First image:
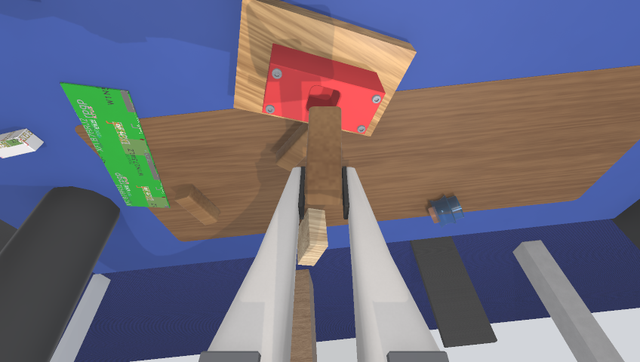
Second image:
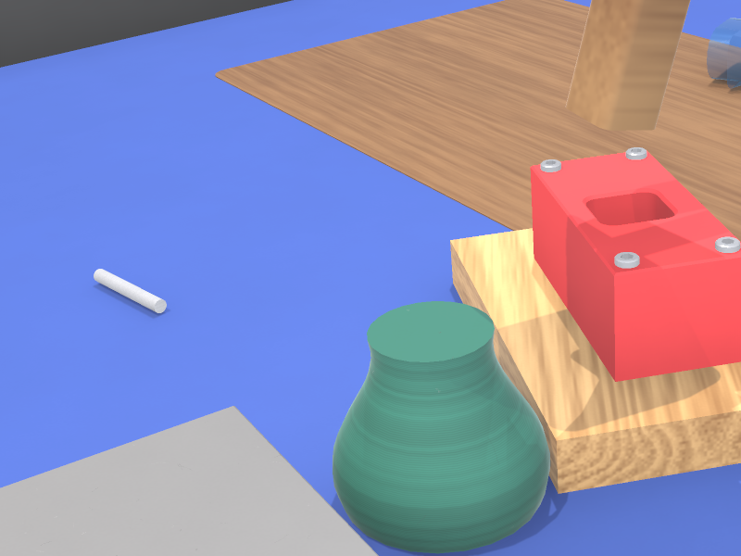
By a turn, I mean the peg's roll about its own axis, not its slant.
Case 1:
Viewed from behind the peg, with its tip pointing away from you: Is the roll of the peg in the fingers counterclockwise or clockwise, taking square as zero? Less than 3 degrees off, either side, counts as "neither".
neither
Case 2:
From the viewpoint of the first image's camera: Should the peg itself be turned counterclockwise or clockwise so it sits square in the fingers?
Clockwise
